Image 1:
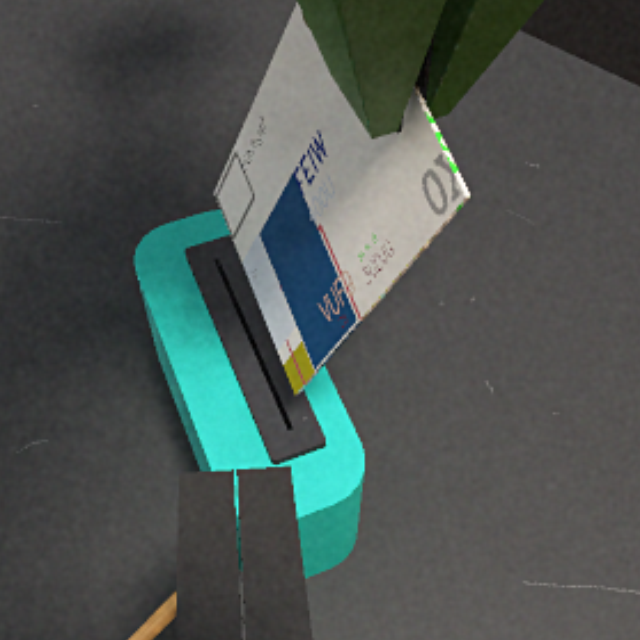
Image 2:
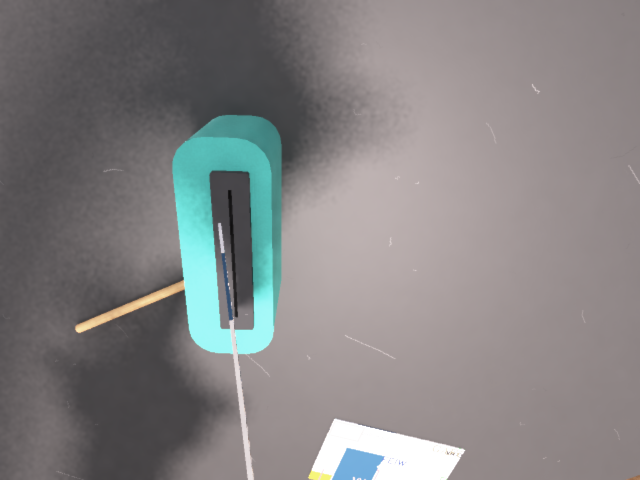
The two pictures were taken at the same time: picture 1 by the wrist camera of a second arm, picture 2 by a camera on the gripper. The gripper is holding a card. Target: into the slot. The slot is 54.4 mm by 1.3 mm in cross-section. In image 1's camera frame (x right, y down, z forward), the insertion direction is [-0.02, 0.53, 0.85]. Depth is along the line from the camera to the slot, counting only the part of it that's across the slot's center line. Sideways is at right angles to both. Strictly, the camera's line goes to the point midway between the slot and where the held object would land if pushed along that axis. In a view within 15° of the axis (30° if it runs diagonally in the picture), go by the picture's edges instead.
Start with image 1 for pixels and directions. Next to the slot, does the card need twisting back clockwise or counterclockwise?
clockwise
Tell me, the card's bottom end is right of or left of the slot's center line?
Right
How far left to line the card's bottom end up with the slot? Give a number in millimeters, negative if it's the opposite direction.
+1.9
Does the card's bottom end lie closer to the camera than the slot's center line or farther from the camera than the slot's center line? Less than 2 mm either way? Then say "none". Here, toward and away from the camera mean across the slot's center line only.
none
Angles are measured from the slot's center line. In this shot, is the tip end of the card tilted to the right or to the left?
It's tilted to the left.
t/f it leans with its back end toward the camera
true
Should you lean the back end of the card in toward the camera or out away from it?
away
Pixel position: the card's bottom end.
(254, 290)
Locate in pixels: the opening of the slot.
(251, 339)
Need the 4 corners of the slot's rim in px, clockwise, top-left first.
(214, 262), (219, 260), (291, 425), (286, 427)
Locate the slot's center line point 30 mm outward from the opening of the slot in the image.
(244, 269)
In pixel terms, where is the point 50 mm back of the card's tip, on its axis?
(324, 174)
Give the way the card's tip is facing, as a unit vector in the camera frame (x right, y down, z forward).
[-0.33, 0.40, 0.85]
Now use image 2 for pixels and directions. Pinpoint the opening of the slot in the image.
(233, 257)
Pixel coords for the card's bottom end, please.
(227, 287)
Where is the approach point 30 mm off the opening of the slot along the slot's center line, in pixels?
(216, 300)
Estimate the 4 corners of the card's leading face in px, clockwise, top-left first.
(218, 226), (221, 226), (235, 336), (233, 336)
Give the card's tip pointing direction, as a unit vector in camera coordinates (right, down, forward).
[-0.24, -0.60, 0.76]
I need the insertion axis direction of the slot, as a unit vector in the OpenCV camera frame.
[0.00, -0.42, 0.91]
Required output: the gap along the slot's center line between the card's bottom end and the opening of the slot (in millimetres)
21.2 mm
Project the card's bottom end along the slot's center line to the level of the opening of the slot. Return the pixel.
(238, 258)
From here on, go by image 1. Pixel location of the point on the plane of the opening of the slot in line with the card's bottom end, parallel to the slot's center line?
(258, 338)
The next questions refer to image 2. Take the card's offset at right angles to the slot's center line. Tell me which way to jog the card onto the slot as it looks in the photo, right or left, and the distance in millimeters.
Left, 1.9 millimeters
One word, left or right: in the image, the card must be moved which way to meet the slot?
left
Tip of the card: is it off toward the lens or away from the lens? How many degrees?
Toward the lens, 7°
